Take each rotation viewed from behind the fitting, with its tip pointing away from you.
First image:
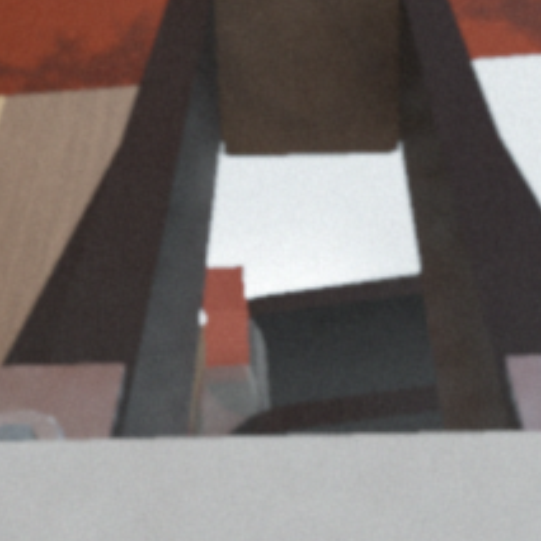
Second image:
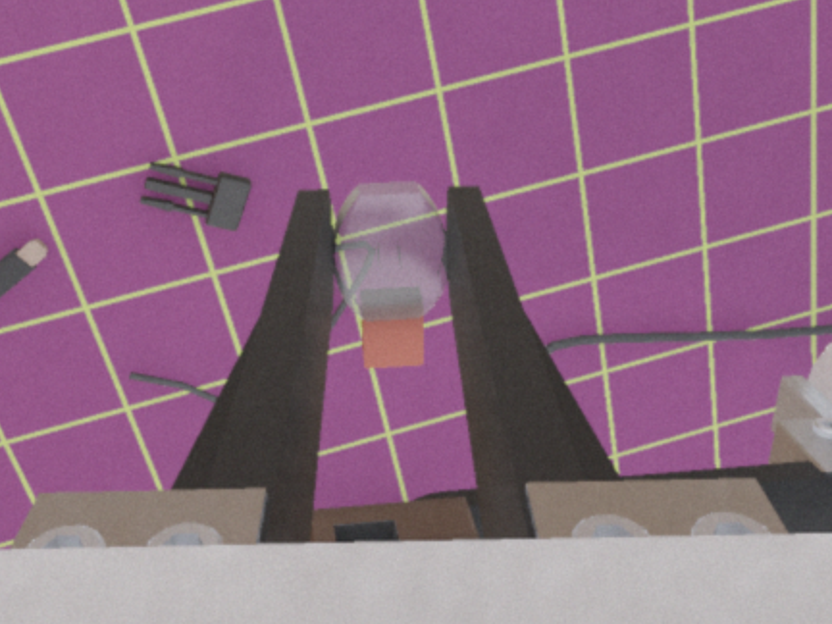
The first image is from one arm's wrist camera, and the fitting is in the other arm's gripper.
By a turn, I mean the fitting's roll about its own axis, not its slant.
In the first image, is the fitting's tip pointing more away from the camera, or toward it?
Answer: Toward
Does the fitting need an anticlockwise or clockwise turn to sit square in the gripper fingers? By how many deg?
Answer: Clockwise, 4 degrees
